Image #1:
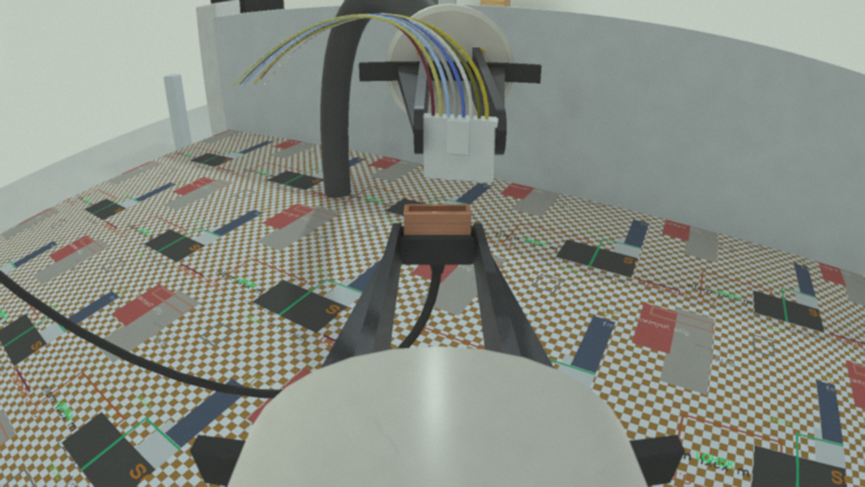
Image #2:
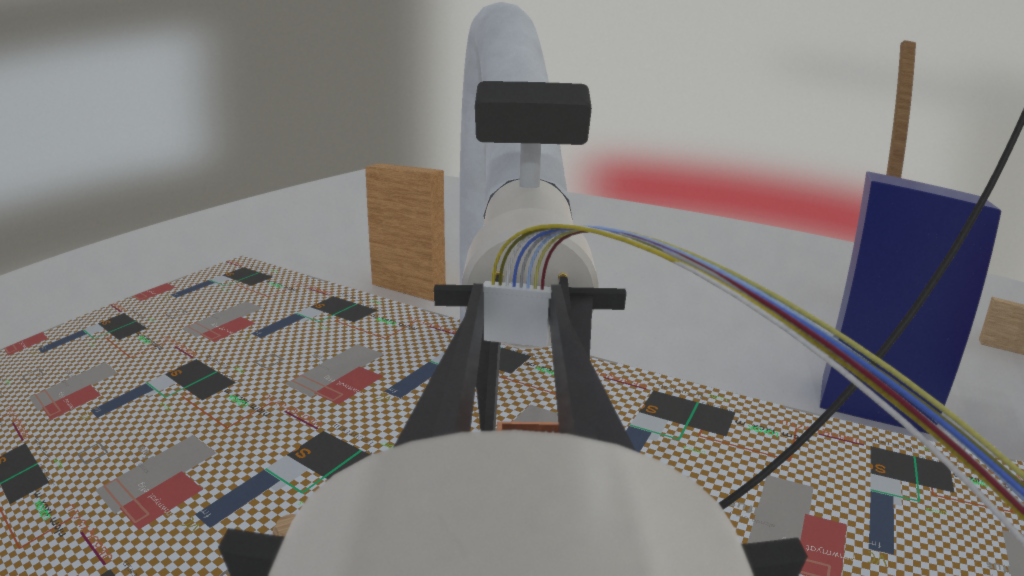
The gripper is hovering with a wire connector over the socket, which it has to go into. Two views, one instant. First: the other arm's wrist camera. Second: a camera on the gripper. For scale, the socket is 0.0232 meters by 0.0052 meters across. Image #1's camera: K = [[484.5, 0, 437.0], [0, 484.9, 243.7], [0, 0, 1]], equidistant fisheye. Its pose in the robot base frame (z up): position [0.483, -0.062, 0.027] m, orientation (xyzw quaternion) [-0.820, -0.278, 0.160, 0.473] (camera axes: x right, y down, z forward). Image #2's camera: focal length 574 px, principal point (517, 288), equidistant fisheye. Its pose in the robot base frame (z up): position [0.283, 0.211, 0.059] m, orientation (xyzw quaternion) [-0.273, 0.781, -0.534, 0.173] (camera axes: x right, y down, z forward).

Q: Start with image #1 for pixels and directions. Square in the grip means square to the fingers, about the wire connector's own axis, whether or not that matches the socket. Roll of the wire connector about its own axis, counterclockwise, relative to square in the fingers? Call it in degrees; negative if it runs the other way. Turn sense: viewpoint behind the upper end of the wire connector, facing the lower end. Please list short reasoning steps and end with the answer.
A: Across its lower end, its midline runs from (425, 175) to (492, 180)
Square in the fingers, that would run from (424, 177) to (492, 178)
So it's rolled about 11° clockwise
So: -11
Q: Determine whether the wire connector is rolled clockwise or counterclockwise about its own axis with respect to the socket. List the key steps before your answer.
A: Across its lower end, its midline runs from (425, 175) to (492, 180)
Matched to the socket, that would run from (424, 177) to (492, 178)
So it's rolled about 11° clockwise
So: Clockwise
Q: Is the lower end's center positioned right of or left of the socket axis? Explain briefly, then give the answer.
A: Lower end at (458, 177), socket at (437, 208)
Gap along the axis ≈ 22.4 mm
Pushed straight in, it lands at (457, 235)
Its miss has a component of 20.3 px right
Scale that way ≈ 2.63 px/mm
Offset = 20.3 / 2.63 = 7.7 mm
So: Right
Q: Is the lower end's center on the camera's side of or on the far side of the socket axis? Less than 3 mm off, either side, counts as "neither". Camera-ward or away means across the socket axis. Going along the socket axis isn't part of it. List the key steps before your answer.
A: Image #1: lower end at (458, 177), socket at (437, 208)
Image #2: lower end at (516, 341), socket at (535, 428)
Let g be the gap along the axis, d the offset away from image #1's camera, and s the offset to the right in image #1
s ≈ 7.7 mm
In image #1 it looks 10.4 mm out along the axis: 0.9 g + 0.43 d - 0.01 s = 10.4
In image #2 it looks 31.3 mm out along the axis: 0.81 g - 0.58 d - 0.01 s = 31.3
Solving: g = 22.5 mm, d = -22.7 mm
So: Camera's side
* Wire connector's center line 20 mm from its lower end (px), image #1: (459, 121)
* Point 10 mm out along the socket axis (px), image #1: (437, 185)
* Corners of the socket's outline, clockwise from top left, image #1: (408, 205), (466, 205), (466, 211), (408, 211)
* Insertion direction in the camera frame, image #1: [0.00, 0.87, 0.50]
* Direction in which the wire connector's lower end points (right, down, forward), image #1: [0.00, 0.87, 0.50]
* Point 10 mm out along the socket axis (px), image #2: (536, 404)
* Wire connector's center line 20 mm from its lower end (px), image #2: (517, 290)
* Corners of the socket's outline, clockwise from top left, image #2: (502, 423), (567, 424), (569, 433), (501, 432)
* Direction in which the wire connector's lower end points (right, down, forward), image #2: [-0.02, 0.93, 0.37]
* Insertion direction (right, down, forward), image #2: [-0.02, 0.93, 0.37]
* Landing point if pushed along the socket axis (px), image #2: (515, 393)
